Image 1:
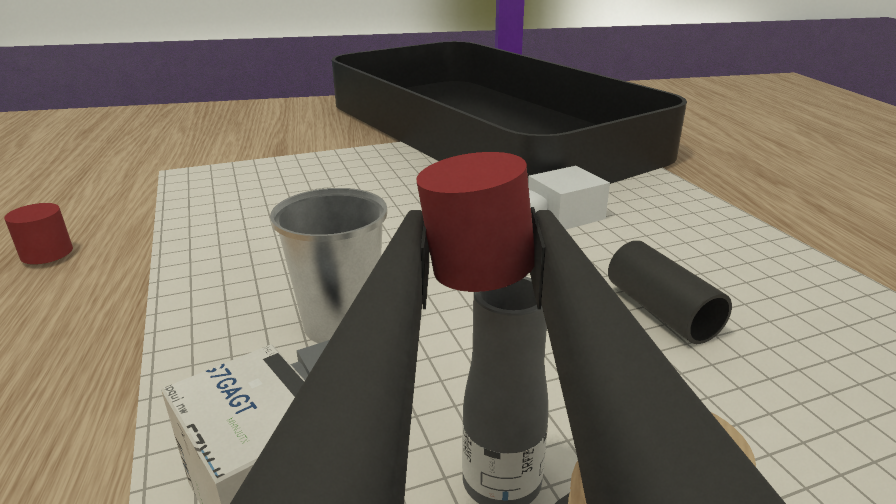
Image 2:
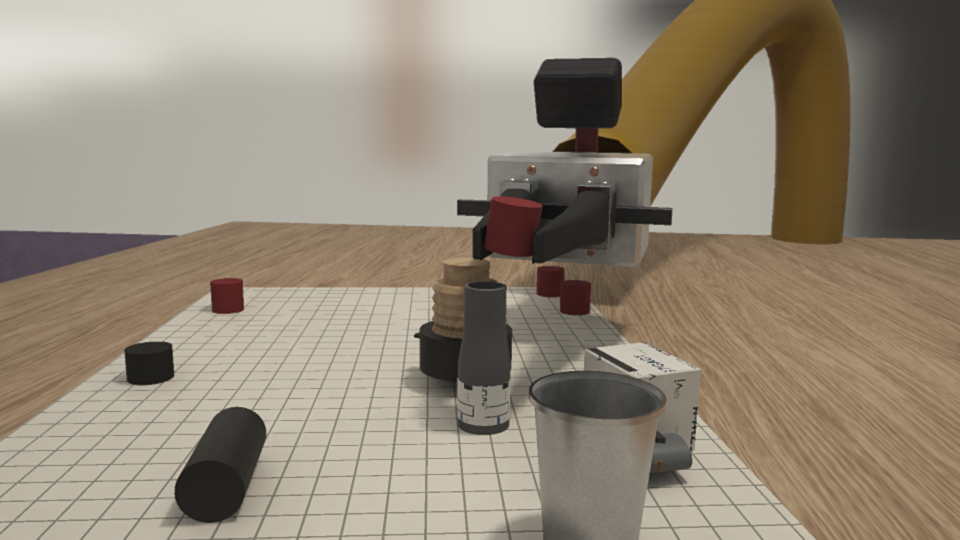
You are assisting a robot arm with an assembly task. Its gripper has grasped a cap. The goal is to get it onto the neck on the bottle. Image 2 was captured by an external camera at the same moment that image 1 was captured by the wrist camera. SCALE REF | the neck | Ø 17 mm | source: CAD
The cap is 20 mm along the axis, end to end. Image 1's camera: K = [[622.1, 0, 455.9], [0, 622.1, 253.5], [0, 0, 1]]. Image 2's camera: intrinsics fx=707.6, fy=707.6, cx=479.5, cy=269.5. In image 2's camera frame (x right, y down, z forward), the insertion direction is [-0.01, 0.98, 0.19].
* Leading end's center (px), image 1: (484, 265)
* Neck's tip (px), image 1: (511, 292)
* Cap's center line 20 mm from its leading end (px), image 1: (470, 171)
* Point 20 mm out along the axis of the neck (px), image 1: (515, 211)
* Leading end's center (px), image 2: (509, 250)
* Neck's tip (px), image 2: (485, 285)
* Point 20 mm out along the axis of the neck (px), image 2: (486, 235)
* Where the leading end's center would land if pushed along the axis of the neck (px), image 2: (508, 281)
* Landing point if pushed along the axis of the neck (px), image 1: (483, 319)

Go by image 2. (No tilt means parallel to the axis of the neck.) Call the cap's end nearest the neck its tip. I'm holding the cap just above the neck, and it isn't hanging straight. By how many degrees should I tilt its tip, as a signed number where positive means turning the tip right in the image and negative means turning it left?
7.7°

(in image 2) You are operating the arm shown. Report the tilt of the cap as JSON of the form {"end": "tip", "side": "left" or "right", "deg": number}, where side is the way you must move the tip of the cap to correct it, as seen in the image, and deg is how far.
{"end": "tip", "side": "right", "deg": 7.7}

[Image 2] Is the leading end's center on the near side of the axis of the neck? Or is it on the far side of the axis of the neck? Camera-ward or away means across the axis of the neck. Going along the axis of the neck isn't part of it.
Far side

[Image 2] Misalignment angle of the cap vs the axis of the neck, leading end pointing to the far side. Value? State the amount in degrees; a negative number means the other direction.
3.6

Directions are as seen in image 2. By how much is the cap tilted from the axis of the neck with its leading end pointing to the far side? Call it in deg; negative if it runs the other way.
3.6

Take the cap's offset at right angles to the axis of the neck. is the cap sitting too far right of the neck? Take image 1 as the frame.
no

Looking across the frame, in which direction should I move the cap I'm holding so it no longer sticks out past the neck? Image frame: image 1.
To the right.
